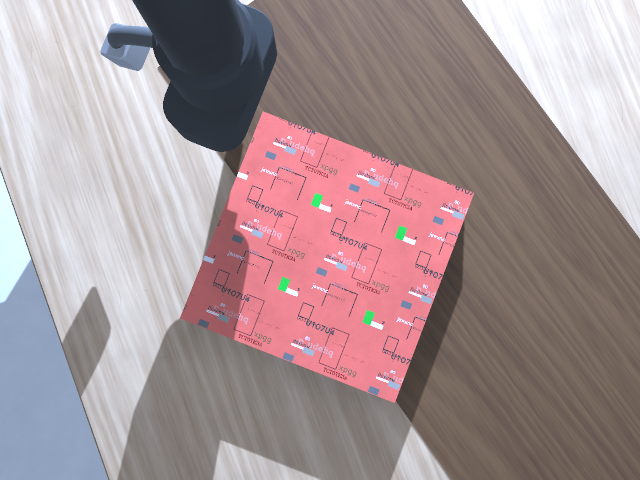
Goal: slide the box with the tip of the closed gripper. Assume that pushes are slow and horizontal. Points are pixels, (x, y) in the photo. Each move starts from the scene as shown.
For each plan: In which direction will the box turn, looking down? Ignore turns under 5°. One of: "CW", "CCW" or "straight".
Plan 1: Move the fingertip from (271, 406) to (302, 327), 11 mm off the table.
straight
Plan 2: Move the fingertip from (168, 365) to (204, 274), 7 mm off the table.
CW
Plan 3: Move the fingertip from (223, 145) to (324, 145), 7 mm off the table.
CW
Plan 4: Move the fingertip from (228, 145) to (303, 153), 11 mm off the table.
CW
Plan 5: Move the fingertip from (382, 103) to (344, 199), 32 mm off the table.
straight
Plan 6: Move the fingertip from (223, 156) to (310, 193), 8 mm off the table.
CW
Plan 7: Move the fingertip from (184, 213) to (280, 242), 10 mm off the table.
straight
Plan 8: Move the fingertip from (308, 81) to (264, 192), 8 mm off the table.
CCW
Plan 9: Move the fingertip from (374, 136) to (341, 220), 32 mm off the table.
straight
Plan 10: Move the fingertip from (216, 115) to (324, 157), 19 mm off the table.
CW
